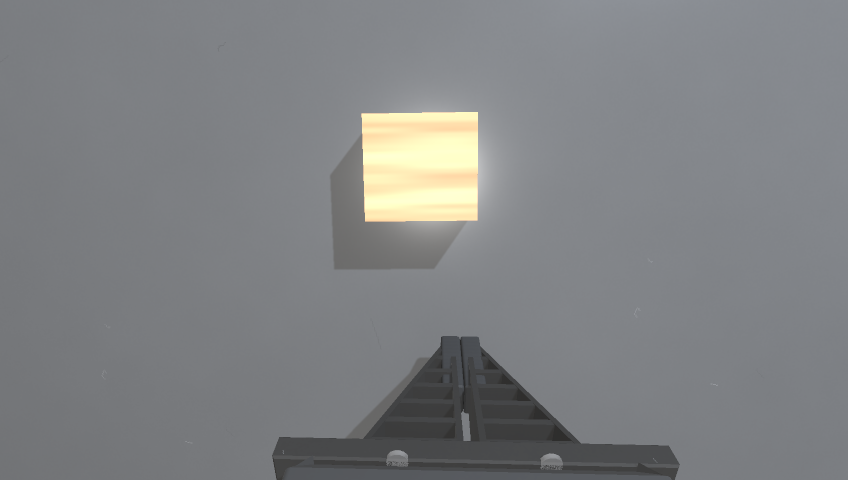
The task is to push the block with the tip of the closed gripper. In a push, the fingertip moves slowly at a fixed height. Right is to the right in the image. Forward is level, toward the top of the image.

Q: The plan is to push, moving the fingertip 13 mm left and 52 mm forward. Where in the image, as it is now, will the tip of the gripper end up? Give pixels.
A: [421, 196]

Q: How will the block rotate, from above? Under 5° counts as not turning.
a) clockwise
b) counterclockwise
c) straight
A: c
